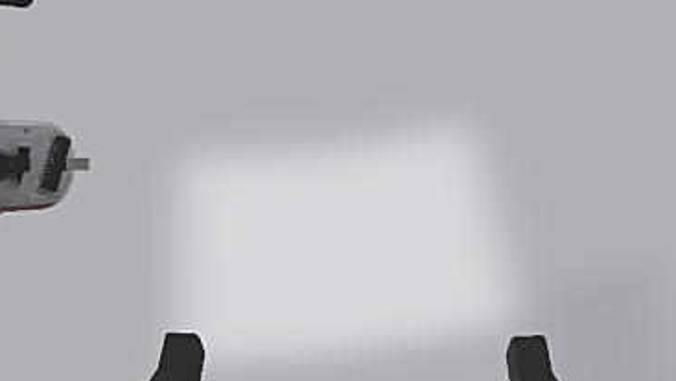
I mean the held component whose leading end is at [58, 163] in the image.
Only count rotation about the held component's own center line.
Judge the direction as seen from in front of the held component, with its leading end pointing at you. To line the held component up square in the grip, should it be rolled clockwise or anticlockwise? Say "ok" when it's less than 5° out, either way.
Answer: Anticlockwise
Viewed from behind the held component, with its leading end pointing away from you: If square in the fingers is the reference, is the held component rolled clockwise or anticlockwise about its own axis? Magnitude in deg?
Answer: 19.9° anticlockwise
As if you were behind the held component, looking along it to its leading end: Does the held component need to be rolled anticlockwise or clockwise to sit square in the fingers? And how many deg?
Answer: 19.9° clockwise
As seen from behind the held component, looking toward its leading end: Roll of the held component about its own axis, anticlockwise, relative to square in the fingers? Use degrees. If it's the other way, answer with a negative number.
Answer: 19.9
